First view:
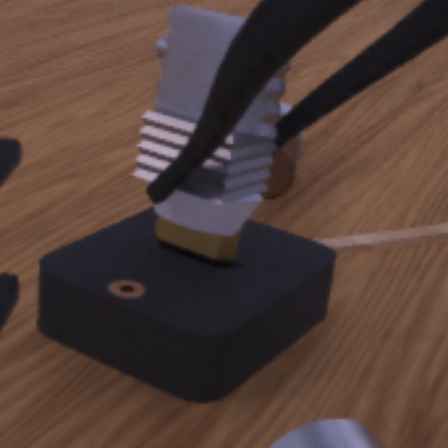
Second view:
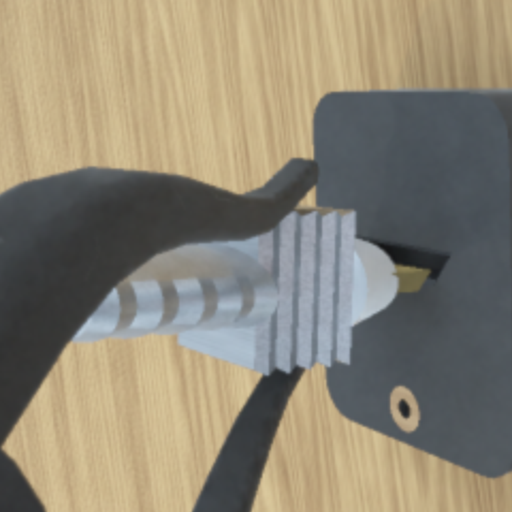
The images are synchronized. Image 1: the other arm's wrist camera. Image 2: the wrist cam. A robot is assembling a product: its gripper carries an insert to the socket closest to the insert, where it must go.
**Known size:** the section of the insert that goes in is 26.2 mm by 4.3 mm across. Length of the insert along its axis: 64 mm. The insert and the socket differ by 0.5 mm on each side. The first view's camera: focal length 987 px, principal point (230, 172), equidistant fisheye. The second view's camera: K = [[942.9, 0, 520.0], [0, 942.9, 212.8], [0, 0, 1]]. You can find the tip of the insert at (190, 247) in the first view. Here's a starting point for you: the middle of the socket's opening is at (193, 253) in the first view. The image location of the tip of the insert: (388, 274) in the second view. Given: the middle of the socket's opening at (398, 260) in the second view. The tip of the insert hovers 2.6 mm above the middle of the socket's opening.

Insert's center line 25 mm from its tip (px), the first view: (205, 160)
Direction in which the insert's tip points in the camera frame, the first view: [-0.18, 0.95, 0.24]
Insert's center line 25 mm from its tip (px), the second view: (276, 280)
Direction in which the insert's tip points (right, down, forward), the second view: [0.69, 0.00, 0.72]
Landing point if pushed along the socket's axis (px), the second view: (399, 272)
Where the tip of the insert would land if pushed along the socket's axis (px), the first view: (189, 255)
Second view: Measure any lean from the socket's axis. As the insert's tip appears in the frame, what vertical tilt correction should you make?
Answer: Tip tilted up
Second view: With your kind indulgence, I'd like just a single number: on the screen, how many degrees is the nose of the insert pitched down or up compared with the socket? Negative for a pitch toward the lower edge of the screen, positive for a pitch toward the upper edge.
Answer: -7°
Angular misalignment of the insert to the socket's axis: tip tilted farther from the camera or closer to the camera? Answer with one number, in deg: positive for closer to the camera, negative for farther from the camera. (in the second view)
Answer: -2
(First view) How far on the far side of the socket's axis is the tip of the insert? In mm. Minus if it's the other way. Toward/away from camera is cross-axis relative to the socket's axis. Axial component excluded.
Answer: -2.0
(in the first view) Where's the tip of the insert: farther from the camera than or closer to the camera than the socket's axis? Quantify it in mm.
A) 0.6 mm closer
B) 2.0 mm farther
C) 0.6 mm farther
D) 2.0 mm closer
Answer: D
